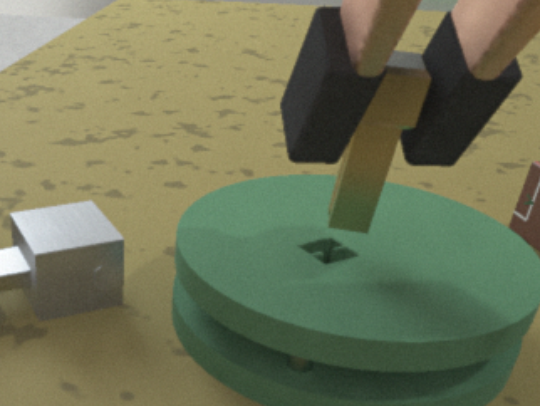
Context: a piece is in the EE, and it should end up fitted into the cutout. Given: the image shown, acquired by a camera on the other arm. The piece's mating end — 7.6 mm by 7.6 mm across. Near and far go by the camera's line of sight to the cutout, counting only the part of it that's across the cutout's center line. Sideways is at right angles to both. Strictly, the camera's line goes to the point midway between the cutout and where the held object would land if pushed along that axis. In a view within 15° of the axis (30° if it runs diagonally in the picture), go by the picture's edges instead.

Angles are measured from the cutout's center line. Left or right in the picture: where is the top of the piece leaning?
Right
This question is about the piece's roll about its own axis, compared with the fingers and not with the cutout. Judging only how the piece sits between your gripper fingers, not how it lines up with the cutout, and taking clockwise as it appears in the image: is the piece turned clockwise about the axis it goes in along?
Yes
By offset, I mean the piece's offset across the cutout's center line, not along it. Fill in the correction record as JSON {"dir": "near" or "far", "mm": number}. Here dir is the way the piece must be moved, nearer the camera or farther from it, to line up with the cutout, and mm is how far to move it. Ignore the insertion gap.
{"dir": "near", "mm": 1.2}
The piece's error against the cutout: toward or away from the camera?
Away
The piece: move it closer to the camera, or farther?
Closer
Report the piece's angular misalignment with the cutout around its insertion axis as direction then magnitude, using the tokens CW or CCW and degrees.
CW 39
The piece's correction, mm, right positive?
-2.4 mm
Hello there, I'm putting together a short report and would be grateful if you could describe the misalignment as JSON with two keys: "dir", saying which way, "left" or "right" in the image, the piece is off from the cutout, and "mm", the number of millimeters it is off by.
{"dir": "right", "mm": 2.4}
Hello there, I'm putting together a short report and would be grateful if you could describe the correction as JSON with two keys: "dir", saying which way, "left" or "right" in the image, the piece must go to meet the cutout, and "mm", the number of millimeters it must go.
{"dir": "left", "mm": 2.4}
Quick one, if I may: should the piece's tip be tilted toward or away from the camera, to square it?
Toward
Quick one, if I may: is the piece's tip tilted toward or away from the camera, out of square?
Away
